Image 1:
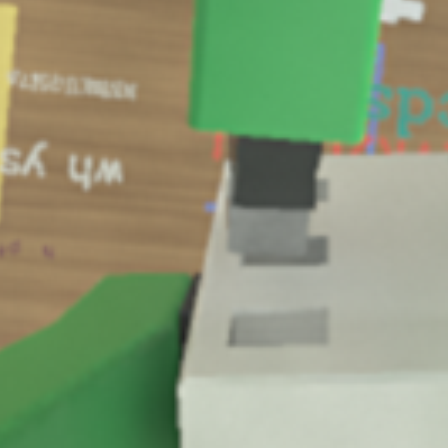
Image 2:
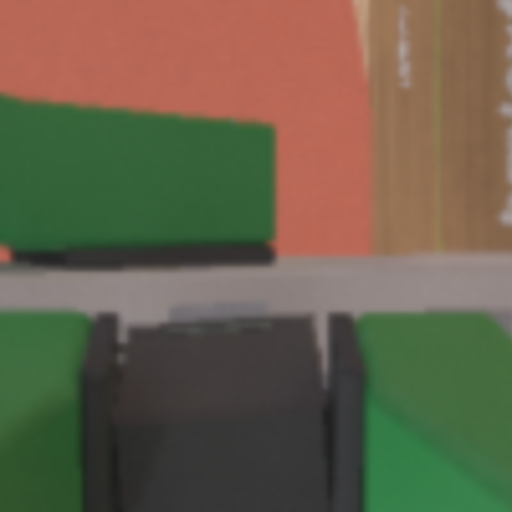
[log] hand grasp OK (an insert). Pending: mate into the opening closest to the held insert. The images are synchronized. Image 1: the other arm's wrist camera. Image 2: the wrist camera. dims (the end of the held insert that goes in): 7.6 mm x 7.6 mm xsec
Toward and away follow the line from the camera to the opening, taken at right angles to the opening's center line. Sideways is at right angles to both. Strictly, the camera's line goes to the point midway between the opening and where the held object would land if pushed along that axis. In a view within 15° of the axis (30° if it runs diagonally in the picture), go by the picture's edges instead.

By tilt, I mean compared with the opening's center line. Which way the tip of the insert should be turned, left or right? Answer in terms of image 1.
It should be turned to the right.

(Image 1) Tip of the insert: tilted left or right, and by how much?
Left by 6°

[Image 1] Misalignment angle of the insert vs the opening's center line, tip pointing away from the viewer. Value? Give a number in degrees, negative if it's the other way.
15

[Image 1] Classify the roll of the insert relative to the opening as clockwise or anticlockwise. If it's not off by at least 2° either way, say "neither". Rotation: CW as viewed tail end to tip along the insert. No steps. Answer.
anticlockwise

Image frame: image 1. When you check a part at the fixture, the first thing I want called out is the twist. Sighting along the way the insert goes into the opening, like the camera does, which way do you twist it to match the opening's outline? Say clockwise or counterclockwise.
clockwise

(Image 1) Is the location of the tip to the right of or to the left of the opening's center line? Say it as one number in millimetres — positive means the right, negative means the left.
-1.9

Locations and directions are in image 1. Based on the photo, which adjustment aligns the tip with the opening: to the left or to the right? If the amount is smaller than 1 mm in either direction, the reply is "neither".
right
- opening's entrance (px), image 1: (284, 250)
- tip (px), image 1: (264, 233)
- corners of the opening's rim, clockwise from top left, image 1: (243, 237), (327, 235), (327, 265), (239, 266)
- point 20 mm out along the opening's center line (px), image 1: (278, 55)
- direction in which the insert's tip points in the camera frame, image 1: [-0.10, 0.84, 0.54]
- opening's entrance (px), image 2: (234, 370)
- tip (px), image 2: (222, 349)
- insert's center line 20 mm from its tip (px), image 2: (222, 411)
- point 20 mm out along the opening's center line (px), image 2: (307, 397)
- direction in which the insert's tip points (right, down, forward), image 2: [0.05, -0.13, 0.99]
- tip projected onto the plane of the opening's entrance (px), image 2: (215, 347)
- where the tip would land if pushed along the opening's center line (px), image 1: (265, 256)
